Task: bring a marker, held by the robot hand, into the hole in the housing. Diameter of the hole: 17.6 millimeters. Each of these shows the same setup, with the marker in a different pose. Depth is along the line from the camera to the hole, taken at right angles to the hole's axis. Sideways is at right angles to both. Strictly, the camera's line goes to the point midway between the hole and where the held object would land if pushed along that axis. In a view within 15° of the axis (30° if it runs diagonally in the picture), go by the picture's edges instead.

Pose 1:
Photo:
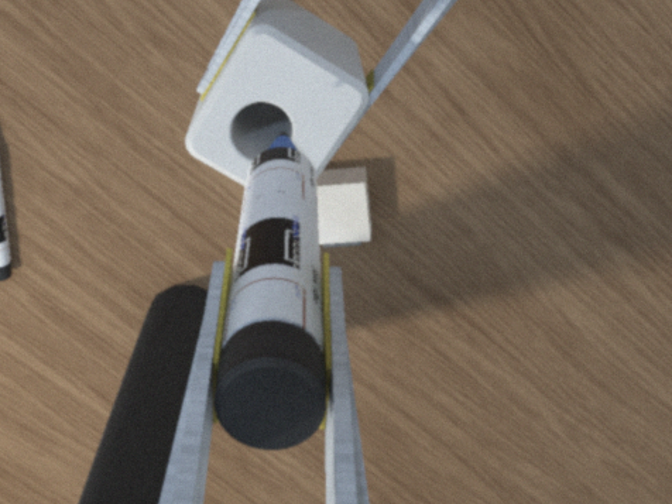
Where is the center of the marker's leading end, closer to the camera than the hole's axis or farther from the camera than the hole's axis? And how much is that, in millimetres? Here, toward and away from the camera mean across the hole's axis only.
Closer, 2.6 mm

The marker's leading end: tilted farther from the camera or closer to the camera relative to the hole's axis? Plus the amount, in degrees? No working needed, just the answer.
0°

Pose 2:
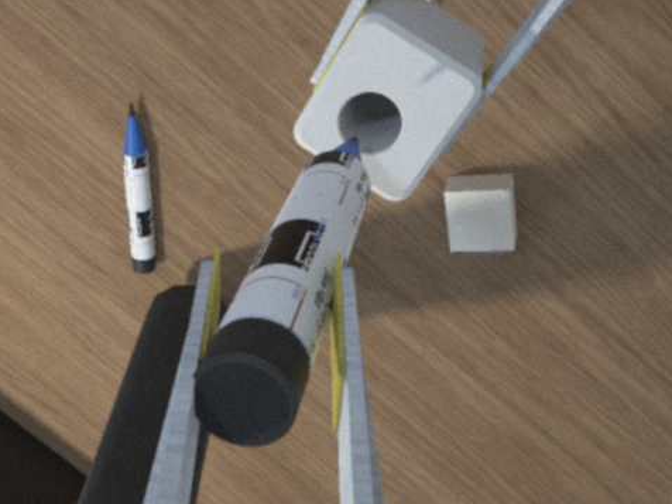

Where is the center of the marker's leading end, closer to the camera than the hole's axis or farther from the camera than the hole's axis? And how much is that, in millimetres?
Farther, 2.7 mm

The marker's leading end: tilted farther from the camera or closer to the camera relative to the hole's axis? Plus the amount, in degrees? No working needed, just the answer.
0°

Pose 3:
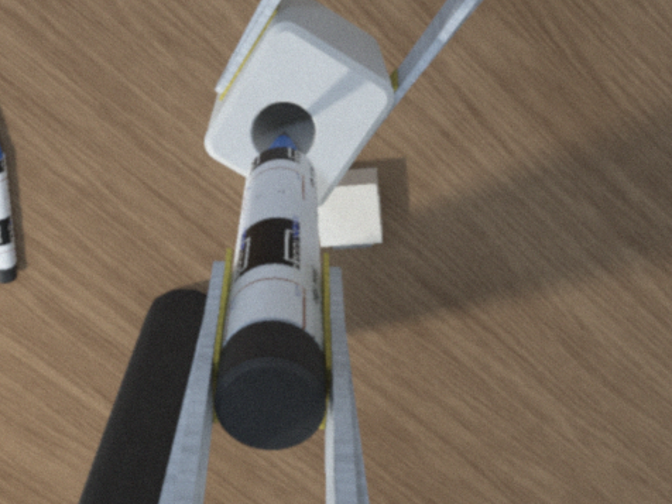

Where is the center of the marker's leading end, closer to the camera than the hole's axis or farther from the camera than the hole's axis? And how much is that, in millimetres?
0.0 mm

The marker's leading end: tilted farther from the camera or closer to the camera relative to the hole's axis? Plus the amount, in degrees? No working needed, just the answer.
0°

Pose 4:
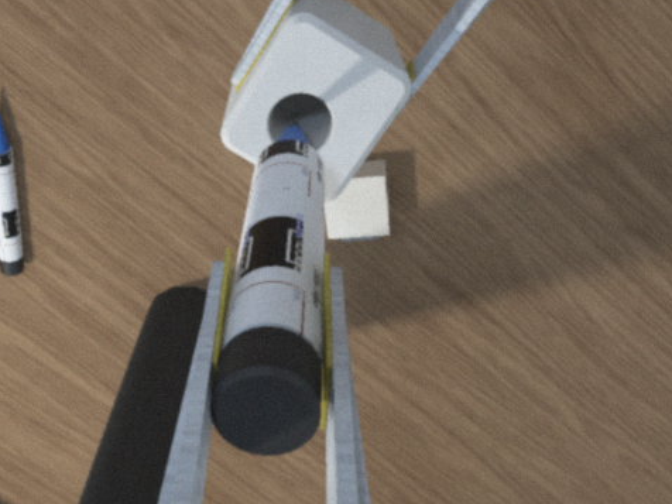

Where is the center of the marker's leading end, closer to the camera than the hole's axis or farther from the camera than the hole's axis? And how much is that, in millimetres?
Closer, 0.8 mm

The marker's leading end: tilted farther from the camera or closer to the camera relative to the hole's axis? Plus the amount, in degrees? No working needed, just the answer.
Closer, 2°

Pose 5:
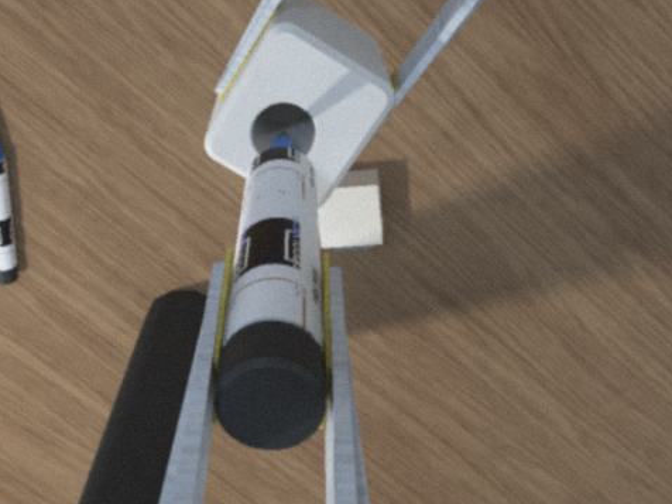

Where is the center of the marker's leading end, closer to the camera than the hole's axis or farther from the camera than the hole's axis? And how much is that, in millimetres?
Closer, 0.1 mm

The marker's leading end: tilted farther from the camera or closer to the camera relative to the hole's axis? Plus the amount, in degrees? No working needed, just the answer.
0°

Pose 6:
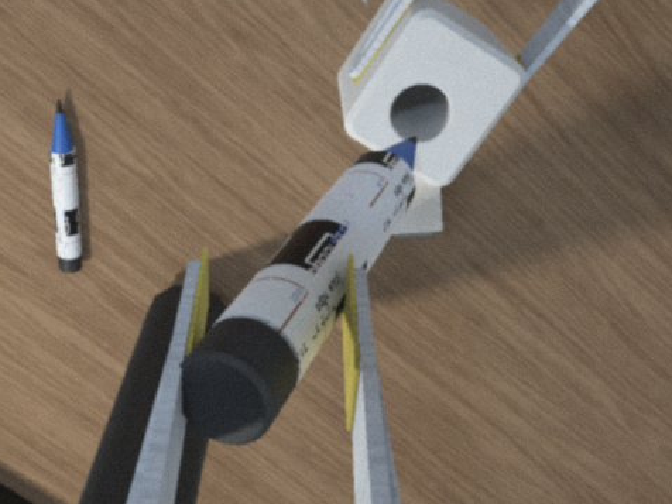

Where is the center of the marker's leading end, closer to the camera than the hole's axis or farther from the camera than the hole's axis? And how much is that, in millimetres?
Closer, 3.4 mm

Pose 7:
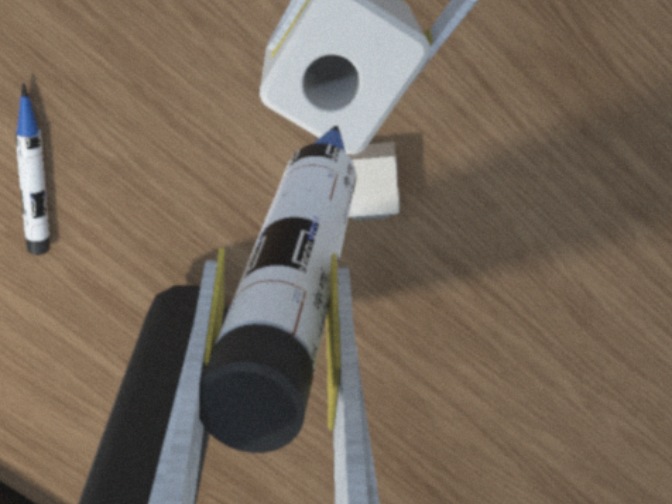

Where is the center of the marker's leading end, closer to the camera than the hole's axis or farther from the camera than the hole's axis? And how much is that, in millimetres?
Farther, 1.7 mm

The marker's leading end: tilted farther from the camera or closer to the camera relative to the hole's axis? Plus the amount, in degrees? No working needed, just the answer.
0°

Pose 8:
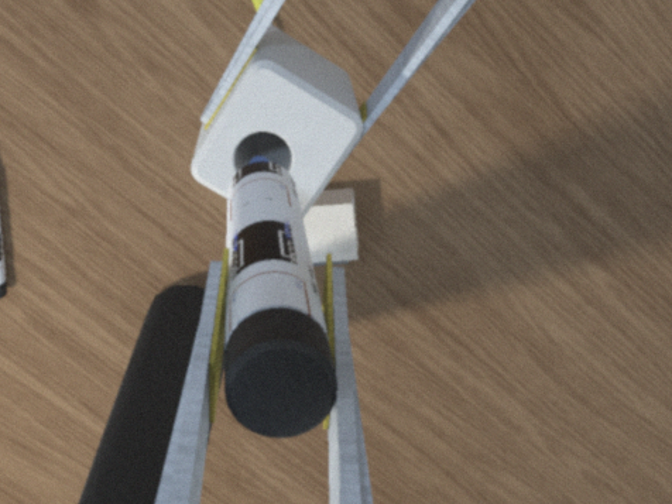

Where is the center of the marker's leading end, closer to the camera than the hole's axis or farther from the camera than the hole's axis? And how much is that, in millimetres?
Closer, 8.5 mm

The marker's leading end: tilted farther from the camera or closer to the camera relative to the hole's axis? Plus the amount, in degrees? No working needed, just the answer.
Farther, 3°
